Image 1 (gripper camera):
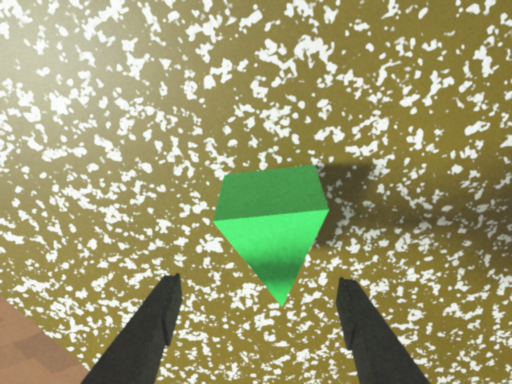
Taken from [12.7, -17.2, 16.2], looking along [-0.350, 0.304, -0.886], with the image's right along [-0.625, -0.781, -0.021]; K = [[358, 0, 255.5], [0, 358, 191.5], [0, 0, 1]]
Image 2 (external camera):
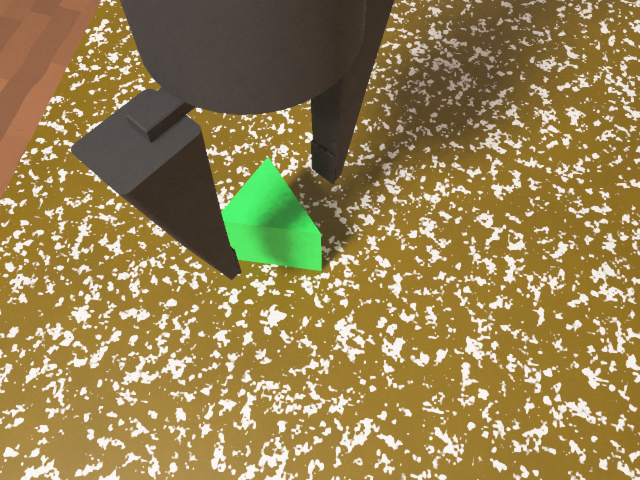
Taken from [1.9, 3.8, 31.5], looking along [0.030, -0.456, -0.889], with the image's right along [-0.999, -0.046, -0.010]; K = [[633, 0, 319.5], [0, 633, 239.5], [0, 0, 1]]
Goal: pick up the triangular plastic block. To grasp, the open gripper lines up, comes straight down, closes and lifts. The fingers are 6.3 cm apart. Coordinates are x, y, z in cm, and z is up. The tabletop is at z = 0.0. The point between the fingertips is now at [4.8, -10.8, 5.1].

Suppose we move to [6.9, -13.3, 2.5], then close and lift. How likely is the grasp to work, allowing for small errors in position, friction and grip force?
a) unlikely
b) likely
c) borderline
c
